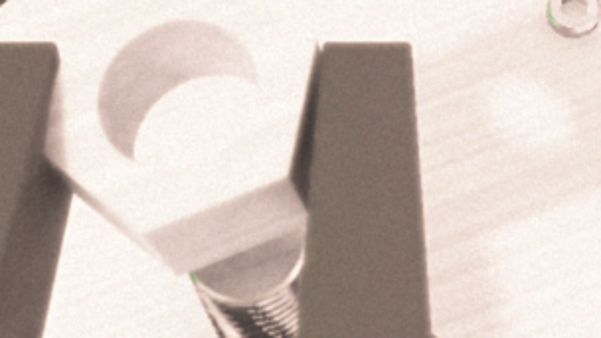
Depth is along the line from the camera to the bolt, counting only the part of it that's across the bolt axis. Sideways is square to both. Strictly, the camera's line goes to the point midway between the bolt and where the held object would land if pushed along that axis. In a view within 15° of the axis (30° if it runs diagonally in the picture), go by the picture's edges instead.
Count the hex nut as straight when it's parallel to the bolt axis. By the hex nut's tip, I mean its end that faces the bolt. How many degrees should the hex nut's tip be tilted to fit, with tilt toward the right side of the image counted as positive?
-5°
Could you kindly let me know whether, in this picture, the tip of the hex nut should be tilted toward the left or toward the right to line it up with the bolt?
The tip should be tilted toward the left.
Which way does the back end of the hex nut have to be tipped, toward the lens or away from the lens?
Toward the lens
